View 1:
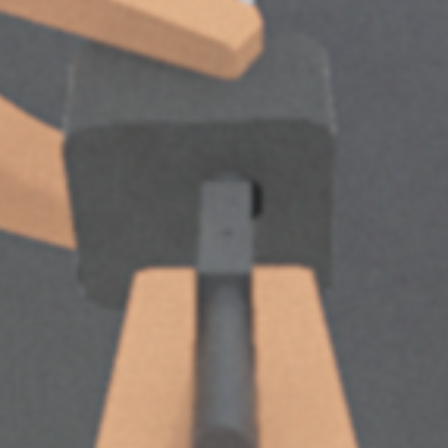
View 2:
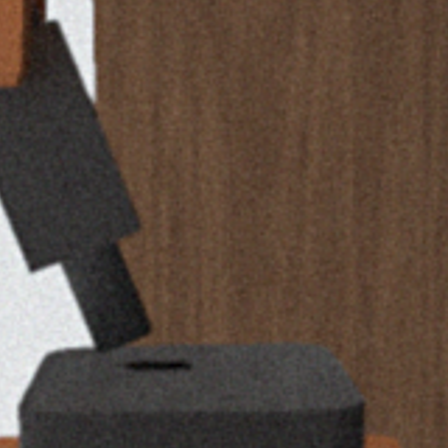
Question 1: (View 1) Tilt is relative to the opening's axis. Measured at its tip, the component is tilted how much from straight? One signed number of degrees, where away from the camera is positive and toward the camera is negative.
+21°

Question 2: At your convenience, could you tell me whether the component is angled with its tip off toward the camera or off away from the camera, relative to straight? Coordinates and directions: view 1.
Away

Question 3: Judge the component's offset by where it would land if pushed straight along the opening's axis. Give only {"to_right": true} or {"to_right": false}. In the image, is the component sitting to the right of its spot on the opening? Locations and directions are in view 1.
{"to_right": false}

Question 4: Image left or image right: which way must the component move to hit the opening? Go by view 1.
Image right

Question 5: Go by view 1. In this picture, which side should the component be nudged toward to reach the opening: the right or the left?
It should be nudged toward the right.

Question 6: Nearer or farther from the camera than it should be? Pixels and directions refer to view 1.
nearer

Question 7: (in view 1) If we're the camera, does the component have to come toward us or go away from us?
away from us

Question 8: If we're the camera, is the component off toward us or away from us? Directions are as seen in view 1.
toward us
